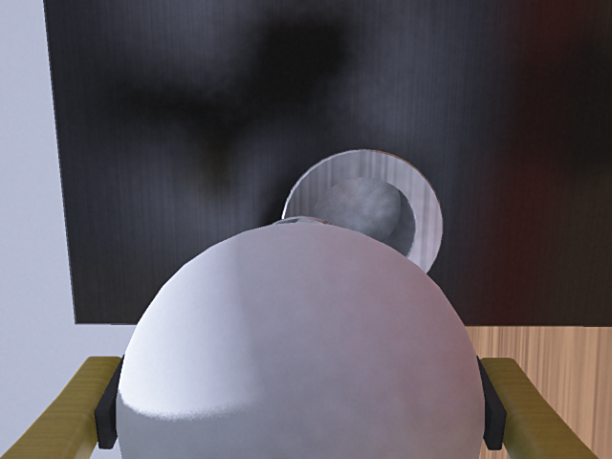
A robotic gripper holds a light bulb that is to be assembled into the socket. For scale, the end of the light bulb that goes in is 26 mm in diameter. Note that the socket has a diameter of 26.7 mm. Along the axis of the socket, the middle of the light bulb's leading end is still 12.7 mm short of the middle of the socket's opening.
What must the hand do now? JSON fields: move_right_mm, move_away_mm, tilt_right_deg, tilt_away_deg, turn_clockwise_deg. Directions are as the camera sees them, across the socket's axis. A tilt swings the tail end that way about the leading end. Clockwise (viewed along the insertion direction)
{"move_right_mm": 15.6, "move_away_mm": -2.7, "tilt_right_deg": 0, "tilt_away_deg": 0, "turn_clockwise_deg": 0}
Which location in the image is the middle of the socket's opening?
[362, 231]
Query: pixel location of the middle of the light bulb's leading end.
[301, 268]
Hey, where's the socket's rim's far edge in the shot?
[370, 281]
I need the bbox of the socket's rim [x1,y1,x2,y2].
[308, 177, 417, 282]
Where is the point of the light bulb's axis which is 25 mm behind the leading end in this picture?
[301, 311]
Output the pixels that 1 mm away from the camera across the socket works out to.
3.9
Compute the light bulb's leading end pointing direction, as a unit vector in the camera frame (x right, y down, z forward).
[-0.01, -0.26, 0.96]
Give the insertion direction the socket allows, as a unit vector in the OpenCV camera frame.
[-0.01, -0.26, 0.97]
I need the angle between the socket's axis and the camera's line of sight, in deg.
16.3
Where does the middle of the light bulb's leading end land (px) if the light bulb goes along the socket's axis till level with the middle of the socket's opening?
[301, 251]
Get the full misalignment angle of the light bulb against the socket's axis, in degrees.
0.1
